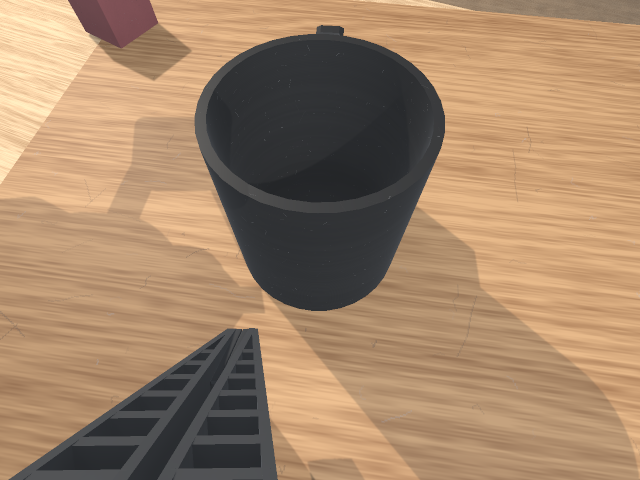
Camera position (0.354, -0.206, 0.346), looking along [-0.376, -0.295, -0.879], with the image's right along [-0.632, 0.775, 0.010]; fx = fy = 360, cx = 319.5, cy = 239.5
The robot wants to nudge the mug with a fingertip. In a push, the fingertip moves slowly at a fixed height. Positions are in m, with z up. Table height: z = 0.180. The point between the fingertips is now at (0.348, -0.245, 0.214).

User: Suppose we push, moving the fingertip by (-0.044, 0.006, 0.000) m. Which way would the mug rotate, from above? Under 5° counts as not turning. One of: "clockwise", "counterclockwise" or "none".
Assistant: counterclockwise

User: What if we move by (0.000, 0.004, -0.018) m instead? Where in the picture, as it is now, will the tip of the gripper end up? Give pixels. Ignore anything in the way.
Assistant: (257, 358)

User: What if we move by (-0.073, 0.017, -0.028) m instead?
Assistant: (385, 259)
